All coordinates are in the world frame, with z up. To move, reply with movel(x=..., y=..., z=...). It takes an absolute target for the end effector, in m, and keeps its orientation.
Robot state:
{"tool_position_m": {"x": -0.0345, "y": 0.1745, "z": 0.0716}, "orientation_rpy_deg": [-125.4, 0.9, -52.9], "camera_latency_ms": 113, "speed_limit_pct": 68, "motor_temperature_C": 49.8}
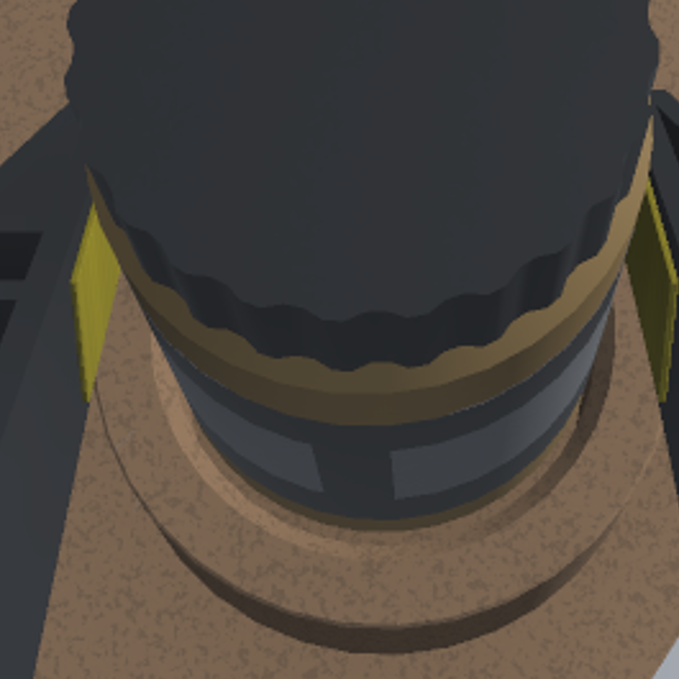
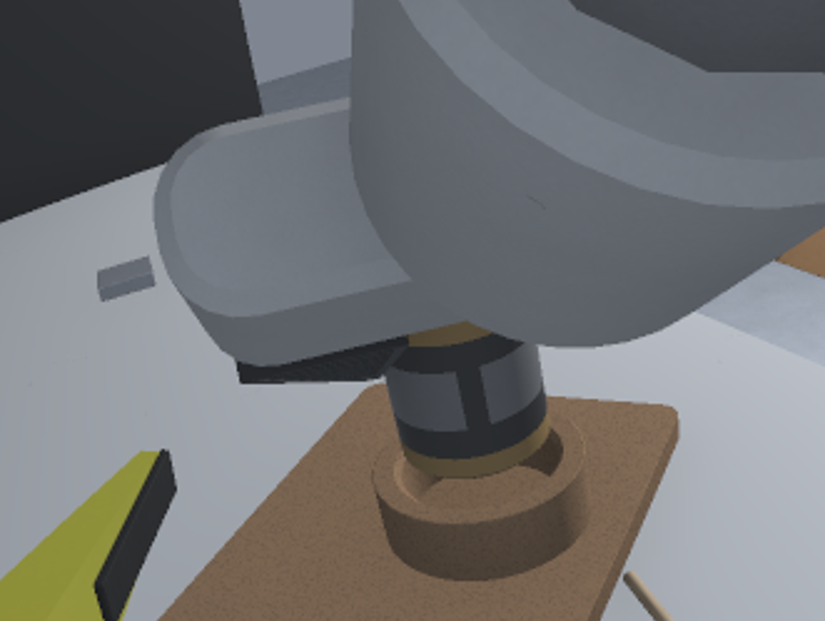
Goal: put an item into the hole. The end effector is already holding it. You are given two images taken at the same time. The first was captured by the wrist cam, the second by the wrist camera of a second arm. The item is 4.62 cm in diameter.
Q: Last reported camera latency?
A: 113 ms
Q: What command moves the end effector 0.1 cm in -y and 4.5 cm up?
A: movel(x=-0.0345, y=0.1735, z=0.1166)
